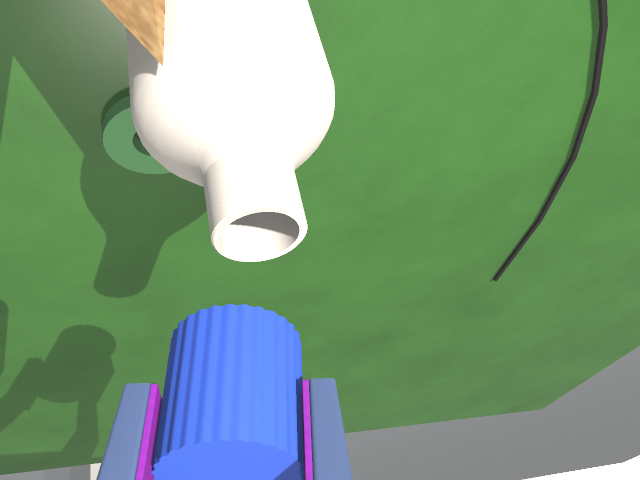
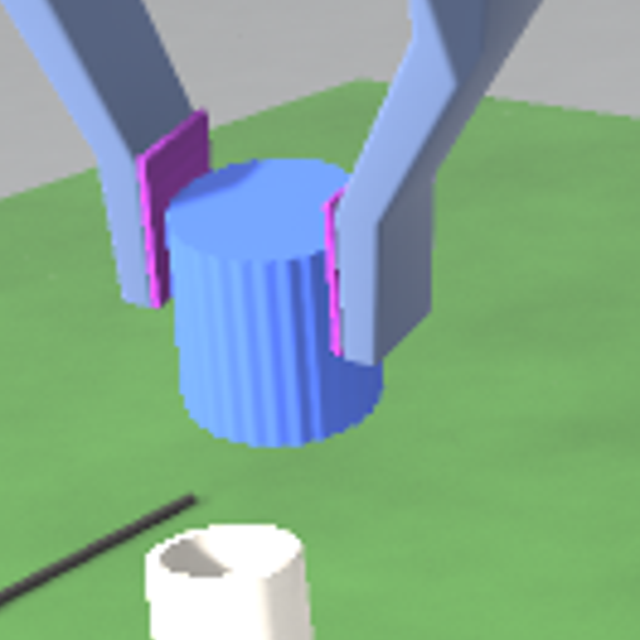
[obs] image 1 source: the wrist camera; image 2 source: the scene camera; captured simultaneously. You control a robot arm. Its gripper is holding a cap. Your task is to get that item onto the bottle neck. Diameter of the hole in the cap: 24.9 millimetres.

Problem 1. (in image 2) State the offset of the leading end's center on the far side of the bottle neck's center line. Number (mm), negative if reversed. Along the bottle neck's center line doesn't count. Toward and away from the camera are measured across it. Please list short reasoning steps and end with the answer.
Image 2: leading end at [283, 390], bottle neck at [223, 552]
Image 1: leading end at [236, 344], bottle neck at [260, 236]
Let g be the gap along the axis, d the offset away from image 2's camera, and s the offset to the right in image 2
s ≈ 11.3 mm
In image 2 it looks 22.0 mm out along the axis: 0.93 g + 0.36 d = 22.0
In image 1 it looks -9.6 mm across the axis (right is positive): 0.51 d - 0.86 s = -9.6
Solving: g = 23.6 mm, d = 0.2 mm
=> +0.2
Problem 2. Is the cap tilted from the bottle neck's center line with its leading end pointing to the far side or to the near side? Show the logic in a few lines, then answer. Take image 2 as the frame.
If it were straight, the cap would be seen about 72° from end-on
It's seen about 57° from end-on
Its back end leans 72 - 57 = 15° to the near side, so its leading end points to the far side
=> far side
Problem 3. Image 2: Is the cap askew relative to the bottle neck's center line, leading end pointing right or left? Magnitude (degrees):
left, 1 degree
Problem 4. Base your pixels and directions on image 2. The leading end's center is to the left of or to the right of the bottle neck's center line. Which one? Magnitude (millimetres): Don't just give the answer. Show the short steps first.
Leading end at [283, 390], bottle neck at [223, 552]
Gap along the axis ≈ 23.4 mm
Pushed straight on, it lands at [300, 542]
Its miss has a component of 78.4 px right
Scale that way ≈ 6.91 px/mm
Offset = 78.4 / 6.91 = 11.3 mm
=> right, 11.3 mm
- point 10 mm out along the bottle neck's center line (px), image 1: [267, 271]
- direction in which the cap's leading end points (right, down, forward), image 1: [-0.05, -0.71, 0.70]
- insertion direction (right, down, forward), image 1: [-0.20, -0.82, 0.54]
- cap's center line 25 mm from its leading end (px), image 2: [271, 240]
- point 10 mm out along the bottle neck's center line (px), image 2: [215, 488]
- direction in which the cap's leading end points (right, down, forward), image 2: [0.06, 0.81, 0.59]
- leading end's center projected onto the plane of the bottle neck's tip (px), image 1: [224, 257]
